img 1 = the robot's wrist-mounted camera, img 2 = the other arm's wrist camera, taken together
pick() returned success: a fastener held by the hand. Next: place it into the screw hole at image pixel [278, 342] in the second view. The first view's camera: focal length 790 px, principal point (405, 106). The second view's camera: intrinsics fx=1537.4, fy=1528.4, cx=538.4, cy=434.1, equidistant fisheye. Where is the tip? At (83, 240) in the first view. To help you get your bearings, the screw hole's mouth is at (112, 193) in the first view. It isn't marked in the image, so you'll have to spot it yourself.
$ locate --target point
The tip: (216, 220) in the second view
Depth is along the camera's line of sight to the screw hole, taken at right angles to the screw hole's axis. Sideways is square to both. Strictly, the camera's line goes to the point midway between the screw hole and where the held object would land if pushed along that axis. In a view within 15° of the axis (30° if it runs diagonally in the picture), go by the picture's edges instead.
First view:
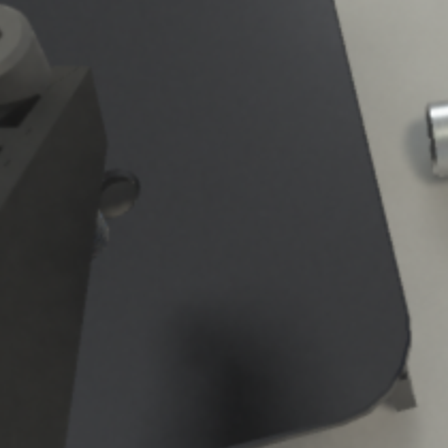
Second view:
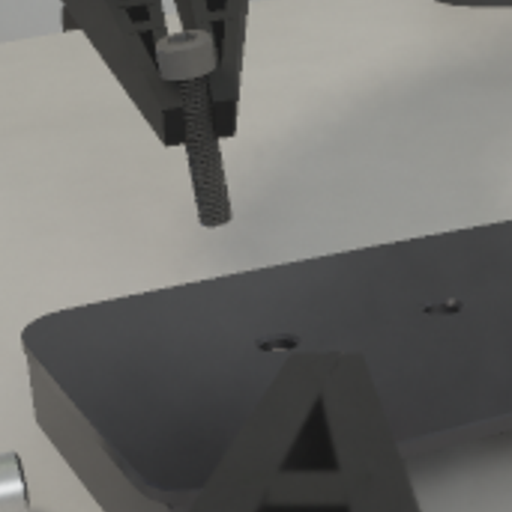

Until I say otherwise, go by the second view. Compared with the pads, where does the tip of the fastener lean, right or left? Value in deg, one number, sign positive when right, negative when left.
4
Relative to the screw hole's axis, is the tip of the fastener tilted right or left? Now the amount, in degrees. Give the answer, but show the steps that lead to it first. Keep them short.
Tip at (216, 220)
30 mm back along its center line: (185, 56)
If it were straight, that would be at (204, 48)
The difference has a component of 18.9 px left
At about 6.09 px/mm, that's 18.9 / 6.09 = 3.1 mm
Its back end leans asin(3.1 / 30) = 6° that way, so its tip points right
Final answer: 6° right
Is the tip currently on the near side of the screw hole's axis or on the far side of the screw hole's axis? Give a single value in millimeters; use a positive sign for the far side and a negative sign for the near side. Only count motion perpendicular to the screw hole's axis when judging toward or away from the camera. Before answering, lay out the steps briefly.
The second view: tip at (216, 220), screw hole at (278, 342)
The first view: tip at (83, 240), screw hole at (112, 193)
Let g be the gap along the axis, d the offset away from the second view's camera, and s the offset to the right in the second view
s ≈ -8.9 mm
In the second view it looks 21.7 mm out along the axis: 0.93 g + 0.36 d + 0.01 s = 21.7
In the first view it looks -5.7 mm across the axis (right is positive): -0.8 d - 0.6 s = -5.7
Solving: g = 18.1 mm, d = 13.8 mm
Final answer: 13.8
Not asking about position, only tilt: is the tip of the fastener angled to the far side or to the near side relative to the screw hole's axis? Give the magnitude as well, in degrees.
7° to the far side
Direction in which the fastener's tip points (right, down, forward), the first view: [-0.04, 0.62, 0.78]
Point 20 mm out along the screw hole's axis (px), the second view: (270, 228)
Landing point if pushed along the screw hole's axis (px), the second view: (223, 318)
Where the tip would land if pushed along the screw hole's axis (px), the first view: (140, 293)
